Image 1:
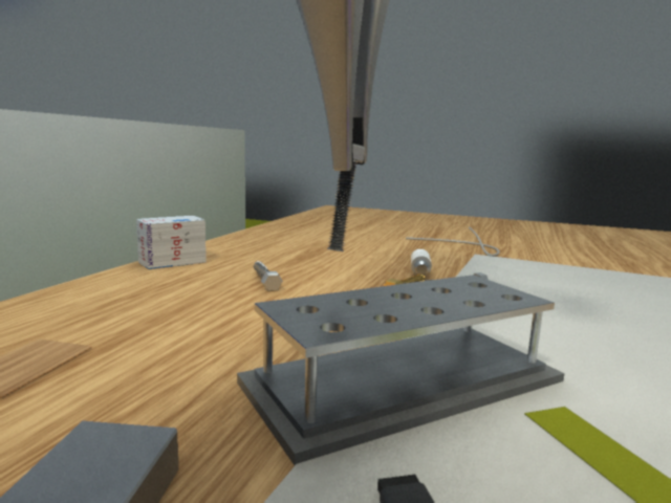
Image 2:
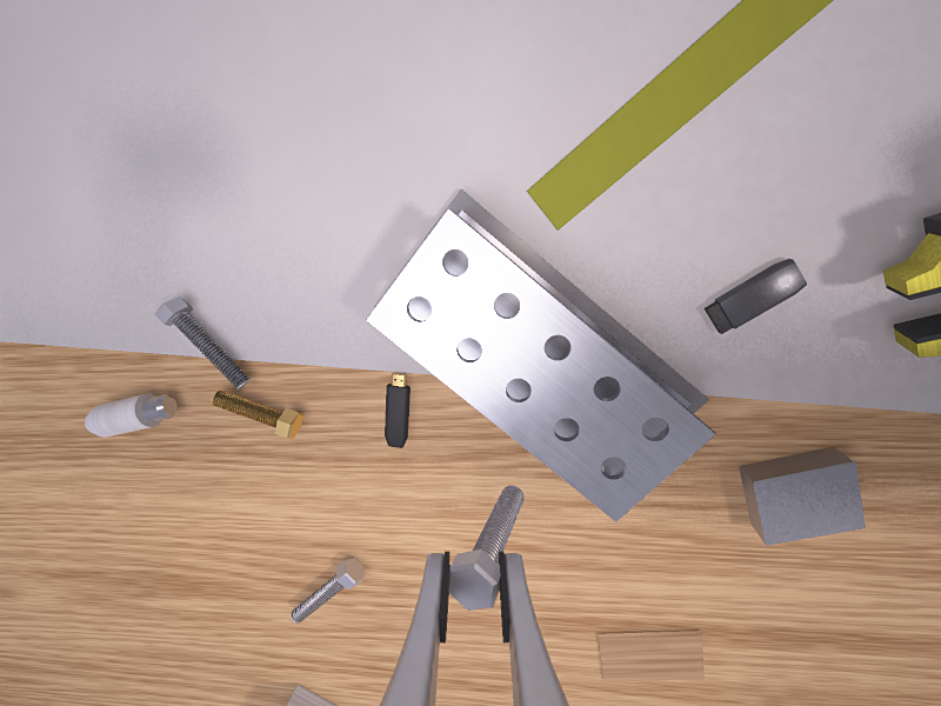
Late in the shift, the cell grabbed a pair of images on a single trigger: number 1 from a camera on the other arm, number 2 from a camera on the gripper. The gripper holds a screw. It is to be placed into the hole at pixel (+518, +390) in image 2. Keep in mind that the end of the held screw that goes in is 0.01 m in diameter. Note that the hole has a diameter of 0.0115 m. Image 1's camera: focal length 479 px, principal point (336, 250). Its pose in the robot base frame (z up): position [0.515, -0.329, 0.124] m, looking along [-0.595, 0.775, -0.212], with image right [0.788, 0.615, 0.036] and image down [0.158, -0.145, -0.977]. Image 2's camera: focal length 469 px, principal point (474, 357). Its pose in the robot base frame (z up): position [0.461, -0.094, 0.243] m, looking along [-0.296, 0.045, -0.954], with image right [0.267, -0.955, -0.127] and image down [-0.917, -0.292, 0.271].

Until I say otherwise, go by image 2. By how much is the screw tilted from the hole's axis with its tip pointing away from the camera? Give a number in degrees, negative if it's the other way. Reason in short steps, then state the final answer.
Tip at (513, 495)
50 mm back along its center line: (479, 569)
If it were straight, that would be at (505, 580)
The difference has a component of 4.7 px toward the camera
At about 2.55 px/mm, that's 4.7 / 2.55 = 1.8 mm
Its tail end leans asin(1.8 / 50) = 2° that way, so its tip points away from the camera
Final answer: 2
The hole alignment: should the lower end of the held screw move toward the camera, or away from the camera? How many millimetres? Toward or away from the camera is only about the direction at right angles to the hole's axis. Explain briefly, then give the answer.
Image 2: tip at (513, 495), hole at (518, 390)
Image 1: tip at (335, 250), hole at (401, 296)
Let g be the gap along the axis, d the offset away from image 2's camera, and s the offset to the right in image 2
s ≈ 2.1 mm
In image 2 it looks 44.6 mm out along the axis: 0.34 g + 0.94 d - 0.01 s = 44.6
In image 1 it looks 22.8 mm out along the axis: 0.96 g + 0.09 d - 0.28 s = 22.8
Solving: g = 20.6 mm, d = 40.0 mm
Final answer: 40.0 mm toward
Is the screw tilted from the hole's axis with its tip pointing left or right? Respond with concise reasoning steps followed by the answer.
Tip at (513, 495)
50 mm back along its center line: (479, 569)
If it were straight, that would be at (505, 580)
The difference has a component of 27.1 px left
At about 3.08 px/mm, that's 27.1 / 3.08 = 8.8 mm
Its tail end leans asin(8.8 / 50) = 10° that way, so its tip points right
Final answer: Right
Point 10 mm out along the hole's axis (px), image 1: (402, 278)
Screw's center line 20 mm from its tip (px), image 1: (340, 215)
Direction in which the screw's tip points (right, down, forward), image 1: [-0.15, 0.99, 0.07]
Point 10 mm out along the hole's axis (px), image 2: (517, 398)
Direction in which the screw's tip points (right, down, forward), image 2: [0.30, -0.21, 0.93]
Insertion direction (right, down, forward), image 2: [0.13, -0.27, 0.95]
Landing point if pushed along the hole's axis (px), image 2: (515, 470)
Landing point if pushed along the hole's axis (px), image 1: (334, 285)
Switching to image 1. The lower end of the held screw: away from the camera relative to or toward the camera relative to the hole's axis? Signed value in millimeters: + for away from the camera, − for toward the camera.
12.8
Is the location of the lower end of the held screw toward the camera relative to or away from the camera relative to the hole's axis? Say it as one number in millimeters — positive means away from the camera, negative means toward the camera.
12.8
